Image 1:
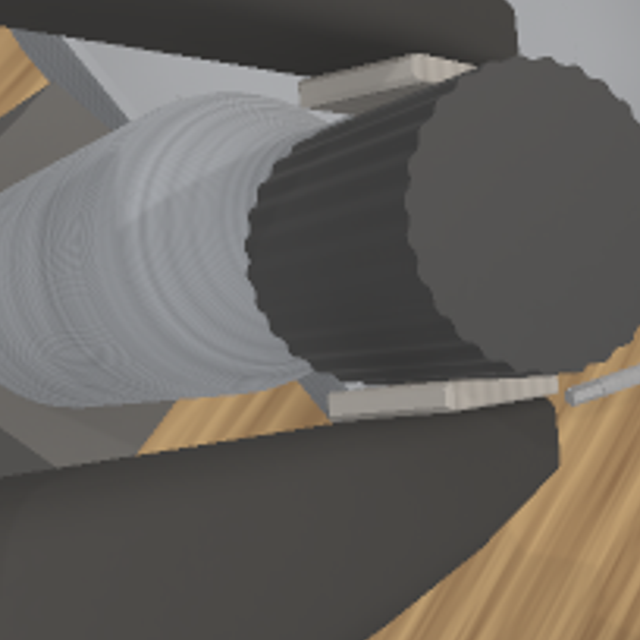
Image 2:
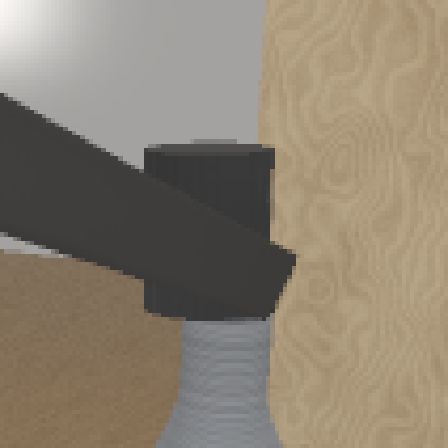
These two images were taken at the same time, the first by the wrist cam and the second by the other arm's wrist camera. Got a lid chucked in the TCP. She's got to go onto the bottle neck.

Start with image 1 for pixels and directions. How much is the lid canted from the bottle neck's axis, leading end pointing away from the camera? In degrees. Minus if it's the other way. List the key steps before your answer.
If it were straight, the lid would be seen about 29° from end-on
It's seen about 27° from end-on
Its back end leans 29 - 27 = 2° toward the camera, so its leading end points away from the camera
Answer: +2
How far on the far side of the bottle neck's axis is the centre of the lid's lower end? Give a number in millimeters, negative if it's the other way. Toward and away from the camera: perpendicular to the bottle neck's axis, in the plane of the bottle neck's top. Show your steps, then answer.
Image 1: leading end at (371, 253), bottle neck at (414, 190)
Image 2: leading end at (205, 306), bottle neck at (228, 314)
Let g be the gap along the axis, d the offset away from image 1's camera, and s the offset downward in image 1
s ≈ 4.6 mm
In image 1 it looks -5.3 mm out along the axis: 0.52 g + 0.85 d - 0.03 s = -5.3
In image 2 it looks 1.3 mm out along the axis: 0.98 g + 0.1 d - 0.17 s = 1.3
Solving: g = 2.9 mm, d = -7.9 mm
Answer: -7.9
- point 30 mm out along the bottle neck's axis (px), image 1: (609, 133)
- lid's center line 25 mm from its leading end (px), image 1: (519, 220)
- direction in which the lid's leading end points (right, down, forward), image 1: [-0.61, 0.09, 0.79]
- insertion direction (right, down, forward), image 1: [-0.64, 0.11, 0.76]
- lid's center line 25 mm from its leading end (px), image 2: (208, 170)
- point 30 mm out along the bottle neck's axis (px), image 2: (238, 156)
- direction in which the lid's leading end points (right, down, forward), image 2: [0.02, 0.93, 0.36]
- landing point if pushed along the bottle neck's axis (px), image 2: (204, 322)
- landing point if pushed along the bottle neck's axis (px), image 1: (355, 257)
